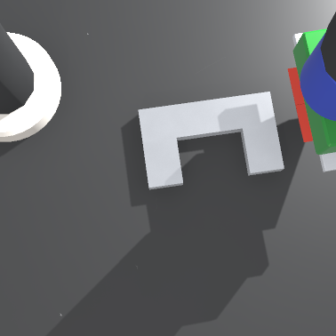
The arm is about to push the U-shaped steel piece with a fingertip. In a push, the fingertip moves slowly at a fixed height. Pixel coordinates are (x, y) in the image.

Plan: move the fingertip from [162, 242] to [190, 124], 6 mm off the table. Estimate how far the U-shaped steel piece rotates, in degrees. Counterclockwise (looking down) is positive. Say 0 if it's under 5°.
-31
